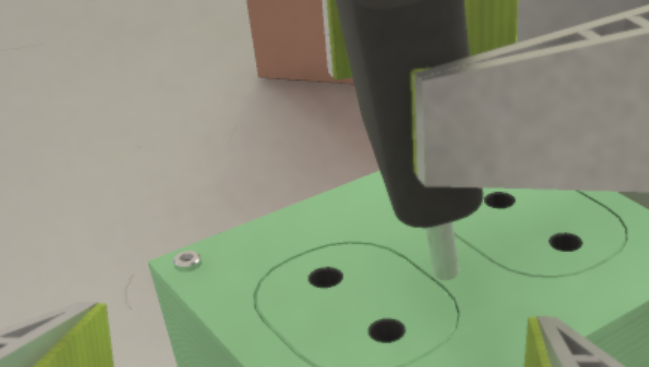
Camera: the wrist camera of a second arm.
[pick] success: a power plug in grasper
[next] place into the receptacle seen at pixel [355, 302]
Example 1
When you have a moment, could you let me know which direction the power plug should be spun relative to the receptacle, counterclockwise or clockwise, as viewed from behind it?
Counterclockwise

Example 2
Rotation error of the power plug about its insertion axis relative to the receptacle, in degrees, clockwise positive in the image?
+23.9

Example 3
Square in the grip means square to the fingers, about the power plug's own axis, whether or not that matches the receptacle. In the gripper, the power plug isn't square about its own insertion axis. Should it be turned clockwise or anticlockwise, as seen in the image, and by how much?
anticlockwise, 8.9°

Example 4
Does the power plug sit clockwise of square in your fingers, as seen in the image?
Yes

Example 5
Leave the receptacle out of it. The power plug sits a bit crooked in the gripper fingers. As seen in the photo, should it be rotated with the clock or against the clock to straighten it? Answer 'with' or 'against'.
against

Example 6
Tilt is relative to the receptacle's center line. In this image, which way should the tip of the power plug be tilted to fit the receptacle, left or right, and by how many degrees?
Left, 6.6 degrees

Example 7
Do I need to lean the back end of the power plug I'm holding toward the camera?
No.

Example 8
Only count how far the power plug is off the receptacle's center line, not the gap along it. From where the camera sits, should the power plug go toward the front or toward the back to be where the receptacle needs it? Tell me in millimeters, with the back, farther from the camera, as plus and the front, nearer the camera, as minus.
-7.2 mm

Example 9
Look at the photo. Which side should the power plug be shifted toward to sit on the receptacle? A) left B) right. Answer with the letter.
A

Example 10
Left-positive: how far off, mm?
-14.1 mm
